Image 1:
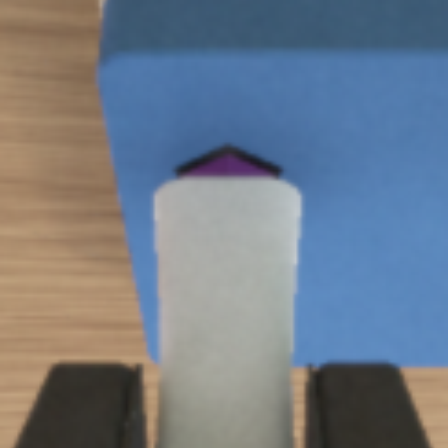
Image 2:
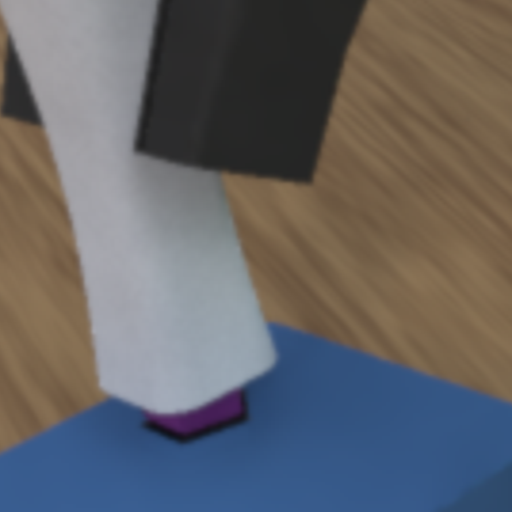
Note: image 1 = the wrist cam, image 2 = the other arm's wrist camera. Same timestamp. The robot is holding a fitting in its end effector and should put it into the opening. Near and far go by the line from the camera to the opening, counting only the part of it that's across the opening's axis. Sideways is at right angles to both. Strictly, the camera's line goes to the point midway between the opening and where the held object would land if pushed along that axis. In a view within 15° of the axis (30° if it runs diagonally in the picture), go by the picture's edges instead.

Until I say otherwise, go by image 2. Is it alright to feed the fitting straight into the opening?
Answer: Yes. It's lined up and straight, so slide it straight in.
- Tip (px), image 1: [228, 185]
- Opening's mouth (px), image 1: [228, 179]
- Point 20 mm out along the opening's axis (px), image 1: [227, 320]
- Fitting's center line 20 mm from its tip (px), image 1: [227, 327]
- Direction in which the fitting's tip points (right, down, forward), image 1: [0.00, -0.85, 0.52]
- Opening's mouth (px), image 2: [199, 414]
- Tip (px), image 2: [198, 408]
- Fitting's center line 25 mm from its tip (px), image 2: [153, 222]
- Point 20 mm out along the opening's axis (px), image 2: [164, 268]
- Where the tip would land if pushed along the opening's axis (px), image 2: [199, 414]
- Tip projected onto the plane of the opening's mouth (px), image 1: [228, 179]
